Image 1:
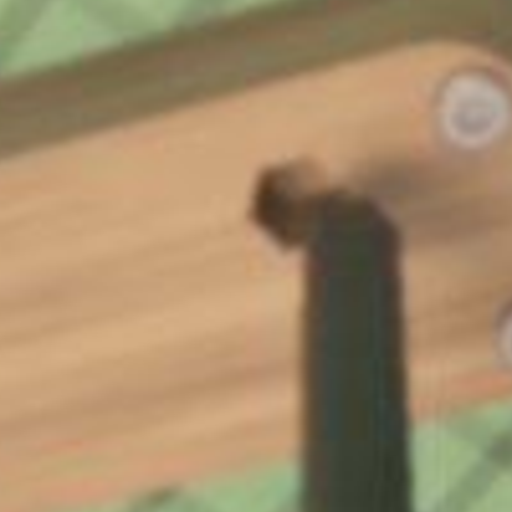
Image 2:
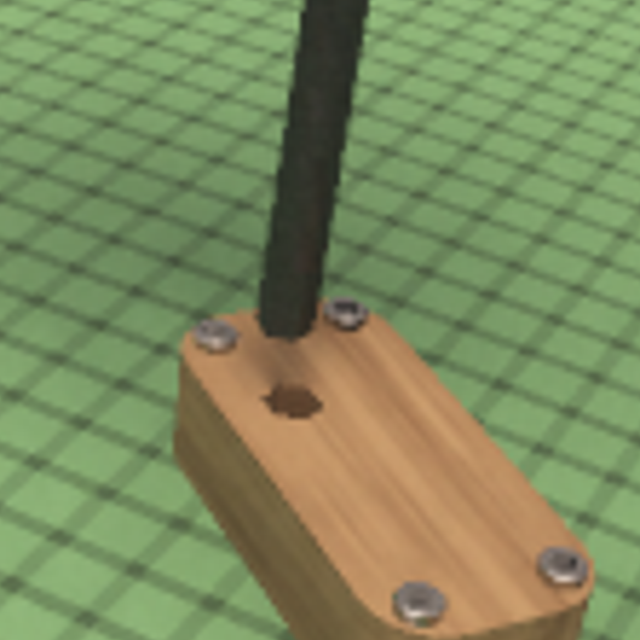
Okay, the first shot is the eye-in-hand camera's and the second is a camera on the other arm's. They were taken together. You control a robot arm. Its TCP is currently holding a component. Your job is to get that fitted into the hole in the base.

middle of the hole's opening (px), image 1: (298, 205)
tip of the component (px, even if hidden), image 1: (351, 237)
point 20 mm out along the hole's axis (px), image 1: (293, 332)
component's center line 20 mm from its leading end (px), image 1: (354, 380)
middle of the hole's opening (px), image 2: (293, 400)
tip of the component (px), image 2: (283, 328)
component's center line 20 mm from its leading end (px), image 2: (306, 185)
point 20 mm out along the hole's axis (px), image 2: (311, 262)
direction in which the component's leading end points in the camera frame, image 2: [-0.10, 0.75, 0.65]
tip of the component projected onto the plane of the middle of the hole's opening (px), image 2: (276, 382)
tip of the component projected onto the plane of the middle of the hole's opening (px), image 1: (351, 188)

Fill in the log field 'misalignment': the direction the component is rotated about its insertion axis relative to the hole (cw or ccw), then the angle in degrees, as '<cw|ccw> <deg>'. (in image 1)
cw 5

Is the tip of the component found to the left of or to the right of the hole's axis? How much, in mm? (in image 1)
right, 4.0 mm

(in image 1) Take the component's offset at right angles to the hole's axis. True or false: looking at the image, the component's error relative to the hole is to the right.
True

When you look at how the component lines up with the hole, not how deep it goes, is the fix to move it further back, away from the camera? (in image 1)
Yes

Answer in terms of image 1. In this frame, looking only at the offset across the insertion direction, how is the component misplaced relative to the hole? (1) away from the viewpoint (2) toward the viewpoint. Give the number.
2

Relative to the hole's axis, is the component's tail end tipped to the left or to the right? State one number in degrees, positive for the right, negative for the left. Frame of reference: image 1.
1

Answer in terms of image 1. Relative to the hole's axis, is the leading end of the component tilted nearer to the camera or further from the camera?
nearer

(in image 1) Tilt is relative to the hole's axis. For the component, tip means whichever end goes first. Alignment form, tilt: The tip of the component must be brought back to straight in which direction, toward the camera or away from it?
The tip must be brought back 2° away from the camera.
